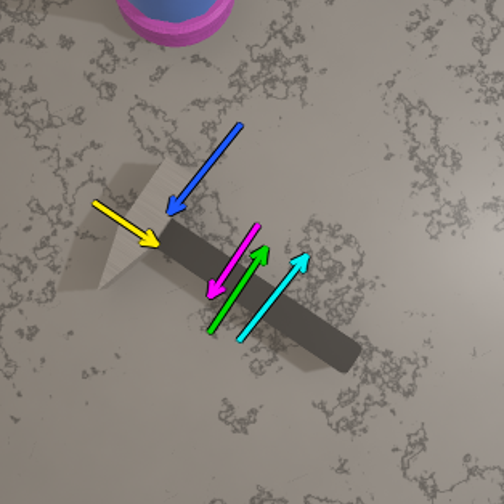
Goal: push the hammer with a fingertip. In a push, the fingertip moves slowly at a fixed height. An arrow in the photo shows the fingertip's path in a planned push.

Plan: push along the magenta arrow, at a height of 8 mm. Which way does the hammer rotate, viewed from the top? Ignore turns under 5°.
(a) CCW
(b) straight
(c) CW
c
